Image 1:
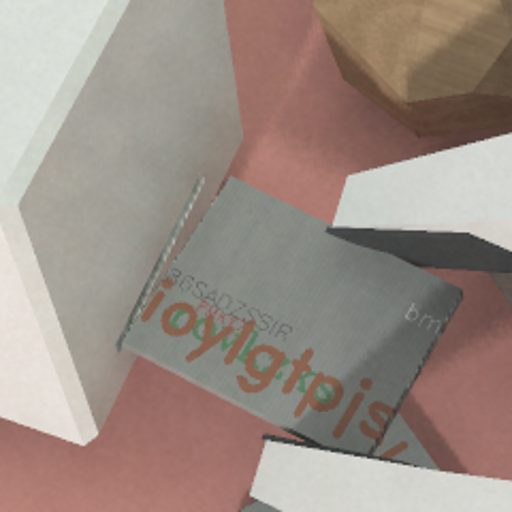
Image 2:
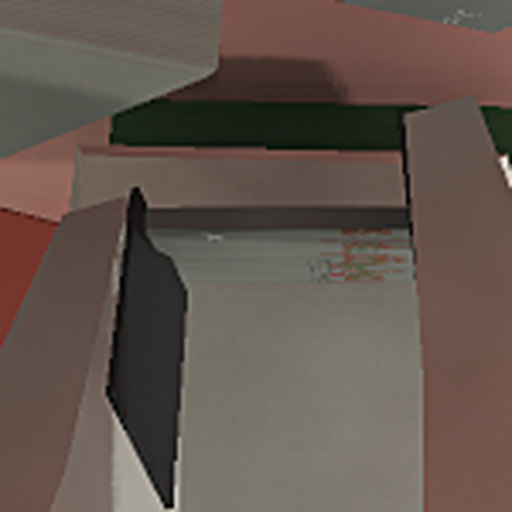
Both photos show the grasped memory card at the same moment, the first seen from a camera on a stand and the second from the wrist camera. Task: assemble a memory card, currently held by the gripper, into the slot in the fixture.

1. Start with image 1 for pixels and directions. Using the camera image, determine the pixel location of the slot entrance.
x=161, y=260

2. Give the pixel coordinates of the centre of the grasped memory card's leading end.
x=177, y=259

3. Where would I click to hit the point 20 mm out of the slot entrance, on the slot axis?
x=315, y=312

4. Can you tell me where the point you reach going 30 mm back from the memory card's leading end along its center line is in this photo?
x=399, y=371

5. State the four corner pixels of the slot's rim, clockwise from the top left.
x=201, y=172, x=203, y=182, x=119, y=353, x=116, y=343

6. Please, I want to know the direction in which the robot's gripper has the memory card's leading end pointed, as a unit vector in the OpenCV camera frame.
[-0.89, -0.41, 0.22]

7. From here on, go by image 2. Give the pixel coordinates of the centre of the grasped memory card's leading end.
x=297, y=273

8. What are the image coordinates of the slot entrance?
x=296, y=238

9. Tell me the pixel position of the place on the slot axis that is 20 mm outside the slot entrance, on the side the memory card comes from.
x=259, y=203

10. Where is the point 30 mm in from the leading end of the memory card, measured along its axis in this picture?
x=289, y=222

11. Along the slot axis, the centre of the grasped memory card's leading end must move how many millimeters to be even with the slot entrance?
3 mm

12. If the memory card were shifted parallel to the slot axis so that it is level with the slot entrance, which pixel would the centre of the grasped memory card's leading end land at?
x=302, y=277

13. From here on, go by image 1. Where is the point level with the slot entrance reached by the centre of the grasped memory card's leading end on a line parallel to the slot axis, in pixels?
x=154, y=251

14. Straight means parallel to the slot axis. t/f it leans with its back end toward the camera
true

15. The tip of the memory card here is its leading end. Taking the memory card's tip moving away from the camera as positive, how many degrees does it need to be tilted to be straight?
-3°

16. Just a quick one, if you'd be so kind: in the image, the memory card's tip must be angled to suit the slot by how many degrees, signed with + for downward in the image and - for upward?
+8°

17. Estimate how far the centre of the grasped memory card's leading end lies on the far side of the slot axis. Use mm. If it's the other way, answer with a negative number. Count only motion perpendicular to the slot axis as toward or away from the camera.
-4

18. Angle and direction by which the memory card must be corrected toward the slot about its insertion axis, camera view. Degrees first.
3° clockwise

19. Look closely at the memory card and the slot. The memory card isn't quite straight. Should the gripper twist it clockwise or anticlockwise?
clockwise

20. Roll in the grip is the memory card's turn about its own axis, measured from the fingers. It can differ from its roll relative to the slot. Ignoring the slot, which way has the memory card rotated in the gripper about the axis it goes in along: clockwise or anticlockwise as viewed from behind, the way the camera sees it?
clockwise

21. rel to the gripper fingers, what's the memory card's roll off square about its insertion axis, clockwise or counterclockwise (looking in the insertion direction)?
clockwise

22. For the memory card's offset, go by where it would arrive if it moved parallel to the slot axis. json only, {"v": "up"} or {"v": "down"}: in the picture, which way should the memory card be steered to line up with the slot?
{"v": "down"}

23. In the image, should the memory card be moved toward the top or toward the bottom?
Bottom

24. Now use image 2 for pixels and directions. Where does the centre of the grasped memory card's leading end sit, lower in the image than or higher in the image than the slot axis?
Lower

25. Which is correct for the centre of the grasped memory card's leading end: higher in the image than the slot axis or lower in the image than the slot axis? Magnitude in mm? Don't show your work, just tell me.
Lower, 4 mm

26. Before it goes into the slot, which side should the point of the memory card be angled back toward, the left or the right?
It should be angled back toward the right.

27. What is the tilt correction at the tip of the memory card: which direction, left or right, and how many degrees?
Right, 8°
